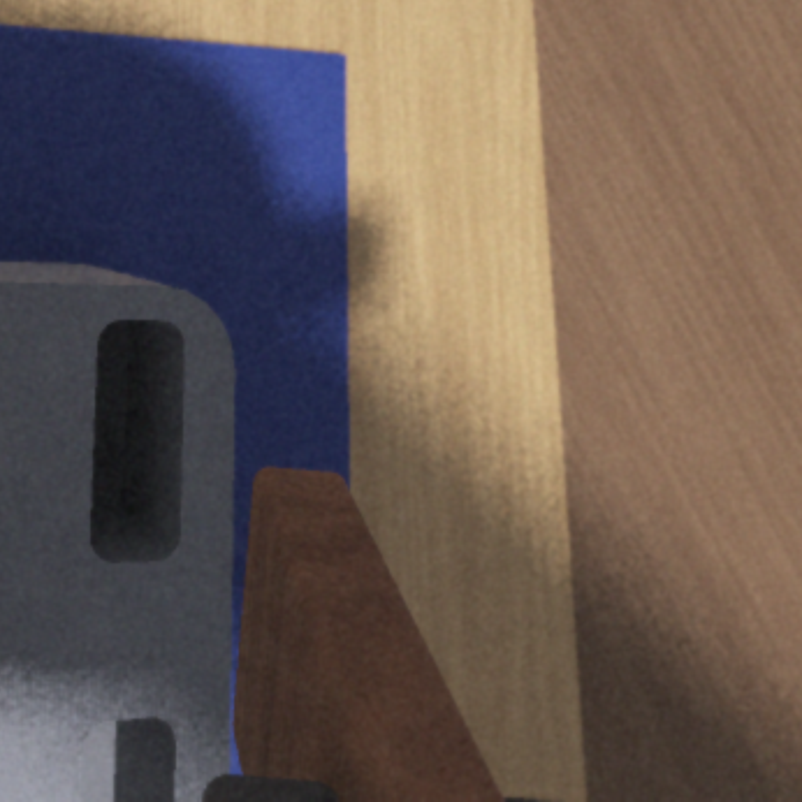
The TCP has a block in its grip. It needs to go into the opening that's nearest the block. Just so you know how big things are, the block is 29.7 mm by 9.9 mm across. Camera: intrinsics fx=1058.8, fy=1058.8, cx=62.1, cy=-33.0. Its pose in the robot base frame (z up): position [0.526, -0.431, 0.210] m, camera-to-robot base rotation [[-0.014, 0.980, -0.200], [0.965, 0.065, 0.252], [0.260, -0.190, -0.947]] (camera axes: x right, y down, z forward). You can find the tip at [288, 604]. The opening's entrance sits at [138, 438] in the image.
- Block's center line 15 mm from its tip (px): [321, 707]
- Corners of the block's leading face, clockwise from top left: [254, 464], [346, 471], [322, 743], [230, 736]
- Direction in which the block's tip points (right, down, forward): [0.01, -0.03, 1.00]
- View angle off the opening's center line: 23°
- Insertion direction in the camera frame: [-0.26, 0.19, 0.95]
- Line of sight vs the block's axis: 34°
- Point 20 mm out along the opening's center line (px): [188, 473]
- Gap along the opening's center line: 47.9 mm
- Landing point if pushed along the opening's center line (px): [140, 482]
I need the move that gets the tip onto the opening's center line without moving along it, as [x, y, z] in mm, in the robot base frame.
[-6.2, -0.2, 0.0]
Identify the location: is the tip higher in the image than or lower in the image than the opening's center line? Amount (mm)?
6.2 mm lower
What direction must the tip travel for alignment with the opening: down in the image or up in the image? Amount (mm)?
6.2 mm up
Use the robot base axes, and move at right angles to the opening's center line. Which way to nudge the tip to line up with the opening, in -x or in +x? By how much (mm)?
6.2 mm -x
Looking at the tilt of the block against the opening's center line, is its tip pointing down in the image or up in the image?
Up
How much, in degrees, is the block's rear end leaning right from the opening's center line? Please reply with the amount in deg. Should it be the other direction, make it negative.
-15
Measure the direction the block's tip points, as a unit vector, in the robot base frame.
[-0.23, 0.26, -0.94]
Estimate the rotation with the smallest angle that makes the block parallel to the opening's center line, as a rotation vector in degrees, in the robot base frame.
[-15, -14, 0]
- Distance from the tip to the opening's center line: 6.2 mm
